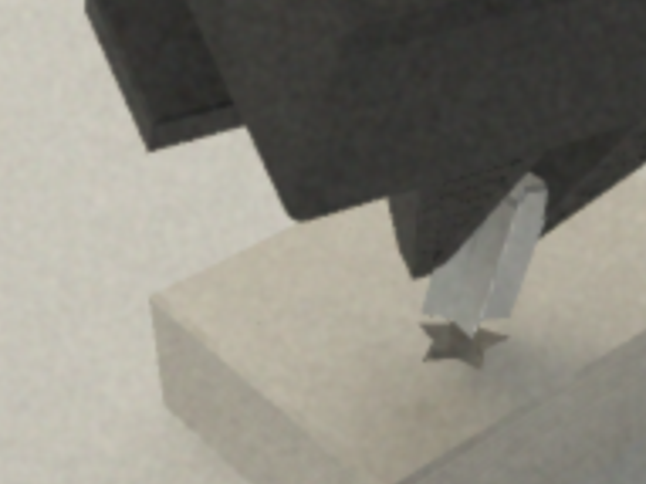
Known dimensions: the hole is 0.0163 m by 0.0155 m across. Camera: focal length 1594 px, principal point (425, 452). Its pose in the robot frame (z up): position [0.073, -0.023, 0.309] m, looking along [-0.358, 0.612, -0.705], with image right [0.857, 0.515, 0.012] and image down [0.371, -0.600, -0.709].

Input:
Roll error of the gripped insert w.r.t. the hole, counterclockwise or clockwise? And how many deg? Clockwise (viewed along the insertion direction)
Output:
Clockwise, 13°
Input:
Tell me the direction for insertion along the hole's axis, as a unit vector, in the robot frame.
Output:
[0.00, 0.00, -1.00]
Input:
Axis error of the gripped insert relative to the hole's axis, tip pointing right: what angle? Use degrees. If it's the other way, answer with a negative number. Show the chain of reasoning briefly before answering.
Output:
Tip at (461, 308)
20 mm back along its center line: (492, 214)
If it were straight, that would be at (465, 209)
The difference has a component of 27.6 px right
At about 6.41 px/mm, that's 27.6 / 6.41 = 4.3 mm
Its rear end leans asin(4.3 / 20) = 12° that way, so its tip points left
Answer: -12
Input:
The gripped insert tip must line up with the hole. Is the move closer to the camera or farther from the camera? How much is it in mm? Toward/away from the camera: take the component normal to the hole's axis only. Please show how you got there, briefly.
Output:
Tip at (461, 308), hole at (460, 339)
Gap along the axis ≈ 6.8 mm
Pushed straight in, it lands at (460, 339)
Its miss has a component of 0.0 px closer to the camera
Scale that way ≈ 3.9 px/mm
Offset = 0.0 / 3.9 = 0.0 mm
Answer: 0.0 mm
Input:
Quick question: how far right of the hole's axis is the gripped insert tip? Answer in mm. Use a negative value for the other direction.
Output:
0.0
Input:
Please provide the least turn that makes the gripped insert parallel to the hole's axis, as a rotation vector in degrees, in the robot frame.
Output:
[5, -12, 0]
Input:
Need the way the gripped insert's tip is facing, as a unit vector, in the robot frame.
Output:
[-0.20, -0.08, -0.98]
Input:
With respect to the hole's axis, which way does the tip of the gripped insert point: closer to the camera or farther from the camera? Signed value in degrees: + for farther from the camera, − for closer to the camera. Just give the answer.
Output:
1
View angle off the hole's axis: 49°
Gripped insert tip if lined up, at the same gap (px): (461, 308)
